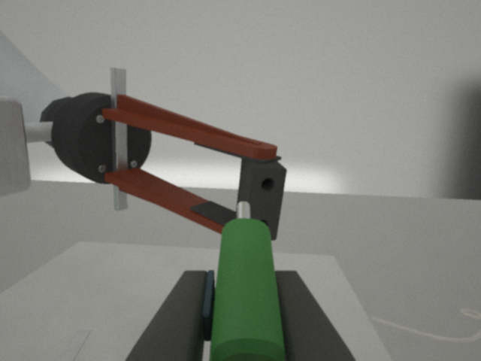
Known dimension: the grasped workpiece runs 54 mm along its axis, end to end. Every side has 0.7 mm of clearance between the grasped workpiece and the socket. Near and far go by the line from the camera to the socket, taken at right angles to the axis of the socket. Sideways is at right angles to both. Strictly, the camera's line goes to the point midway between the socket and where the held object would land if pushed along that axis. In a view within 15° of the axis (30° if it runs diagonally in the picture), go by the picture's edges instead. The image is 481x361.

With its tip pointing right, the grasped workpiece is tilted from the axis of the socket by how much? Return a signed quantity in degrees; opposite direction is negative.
15
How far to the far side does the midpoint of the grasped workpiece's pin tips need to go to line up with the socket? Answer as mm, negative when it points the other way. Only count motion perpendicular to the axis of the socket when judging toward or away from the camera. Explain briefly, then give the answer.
Tip at (240, 226), socket at (265, 205)
Gap along the axis ≈ 19.7 mm
Pushed straight in, it lands at (231, 205)
Its miss has a component of 16.7 px to the near side
Scale that way ≈ 2.12 px/mm
Offset = 16.7 / 2.12 = 7.9 mm
Answer: 7.9
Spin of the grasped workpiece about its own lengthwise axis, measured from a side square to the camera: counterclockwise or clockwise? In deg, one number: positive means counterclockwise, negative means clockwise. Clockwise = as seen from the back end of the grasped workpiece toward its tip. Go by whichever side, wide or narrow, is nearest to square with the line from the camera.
-7
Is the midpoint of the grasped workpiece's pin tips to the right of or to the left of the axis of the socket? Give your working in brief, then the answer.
Tip at (240, 226), socket at (265, 205)
Gap along the axis ≈ 19.7 mm
Pushed straight in, it lands at (231, 205)
Its miss has a component of 29.6 px left
Scale that way ≈ 2.36 px/mm
Offset = 29.6 / 2.36 = 12.5 mm
Answer: left
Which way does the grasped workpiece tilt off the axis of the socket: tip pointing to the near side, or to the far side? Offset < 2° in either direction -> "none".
near side
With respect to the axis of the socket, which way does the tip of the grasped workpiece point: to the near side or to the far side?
near side
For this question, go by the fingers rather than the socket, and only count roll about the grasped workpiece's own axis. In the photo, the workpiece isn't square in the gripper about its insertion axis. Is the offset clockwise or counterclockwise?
Clockwise
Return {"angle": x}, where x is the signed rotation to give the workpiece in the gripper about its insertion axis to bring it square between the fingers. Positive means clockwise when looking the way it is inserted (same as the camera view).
{"angle": -7}
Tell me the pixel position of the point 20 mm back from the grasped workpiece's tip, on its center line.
(240, 270)
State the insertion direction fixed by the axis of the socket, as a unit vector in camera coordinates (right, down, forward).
[-0.19, -0.32, 0.93]
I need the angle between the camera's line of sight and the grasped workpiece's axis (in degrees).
41
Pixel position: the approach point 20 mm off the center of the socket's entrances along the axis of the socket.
(279, 227)
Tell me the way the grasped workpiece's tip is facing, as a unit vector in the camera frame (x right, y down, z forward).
[0.00, -0.53, 0.85]
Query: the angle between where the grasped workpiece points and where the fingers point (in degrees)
5
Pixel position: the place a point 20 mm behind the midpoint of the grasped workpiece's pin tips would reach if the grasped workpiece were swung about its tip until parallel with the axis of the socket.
(252, 258)
